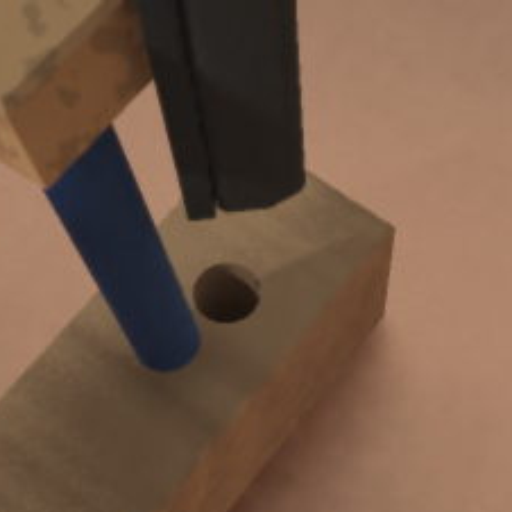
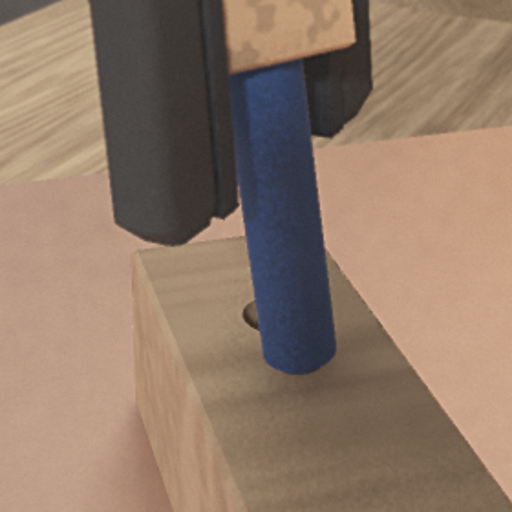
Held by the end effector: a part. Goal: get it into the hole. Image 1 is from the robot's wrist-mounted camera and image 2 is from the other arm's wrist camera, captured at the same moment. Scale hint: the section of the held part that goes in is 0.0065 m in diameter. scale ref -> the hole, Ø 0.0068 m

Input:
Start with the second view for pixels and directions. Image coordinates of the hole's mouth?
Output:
(278, 314)
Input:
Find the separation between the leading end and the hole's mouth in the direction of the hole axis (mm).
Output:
0.4 mm
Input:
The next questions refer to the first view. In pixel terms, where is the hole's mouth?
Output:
(226, 292)
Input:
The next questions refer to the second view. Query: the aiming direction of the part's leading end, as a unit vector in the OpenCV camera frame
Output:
[0.13, 0.93, 0.35]
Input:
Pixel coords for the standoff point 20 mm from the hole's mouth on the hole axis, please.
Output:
(281, 117)
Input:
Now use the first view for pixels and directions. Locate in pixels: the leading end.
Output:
(170, 347)
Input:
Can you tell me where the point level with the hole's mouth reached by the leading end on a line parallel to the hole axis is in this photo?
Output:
(171, 349)
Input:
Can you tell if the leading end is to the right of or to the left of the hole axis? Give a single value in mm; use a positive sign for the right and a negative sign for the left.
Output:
-6.8
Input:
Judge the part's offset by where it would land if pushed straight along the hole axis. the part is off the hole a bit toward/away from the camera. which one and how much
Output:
toward, 4.5 mm
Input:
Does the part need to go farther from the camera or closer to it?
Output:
Farther from the camera, by 4.5 mm.
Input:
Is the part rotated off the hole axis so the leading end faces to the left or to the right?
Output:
right
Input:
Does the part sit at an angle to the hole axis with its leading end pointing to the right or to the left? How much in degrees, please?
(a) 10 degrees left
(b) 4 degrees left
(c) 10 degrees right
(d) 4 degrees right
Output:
d
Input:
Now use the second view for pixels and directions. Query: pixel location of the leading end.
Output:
(301, 358)
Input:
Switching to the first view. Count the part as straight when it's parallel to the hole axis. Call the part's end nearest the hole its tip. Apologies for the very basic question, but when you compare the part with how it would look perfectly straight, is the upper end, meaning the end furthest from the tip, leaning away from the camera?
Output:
Yes
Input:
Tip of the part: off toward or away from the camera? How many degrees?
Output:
Toward, 6°
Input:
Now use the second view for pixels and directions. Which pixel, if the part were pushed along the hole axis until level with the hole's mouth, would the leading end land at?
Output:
(300, 362)
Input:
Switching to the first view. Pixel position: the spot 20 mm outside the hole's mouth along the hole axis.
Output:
(198, 153)
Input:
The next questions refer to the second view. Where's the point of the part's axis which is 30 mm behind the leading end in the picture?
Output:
(258, 40)
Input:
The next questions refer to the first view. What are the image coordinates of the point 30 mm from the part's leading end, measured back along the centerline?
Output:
(45, 92)
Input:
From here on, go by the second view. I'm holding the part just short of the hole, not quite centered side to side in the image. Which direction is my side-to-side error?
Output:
Rightward.
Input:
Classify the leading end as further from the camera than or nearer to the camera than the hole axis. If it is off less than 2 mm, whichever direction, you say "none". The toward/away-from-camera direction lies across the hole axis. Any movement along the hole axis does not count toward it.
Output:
nearer
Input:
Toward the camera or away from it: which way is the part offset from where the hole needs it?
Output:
Toward
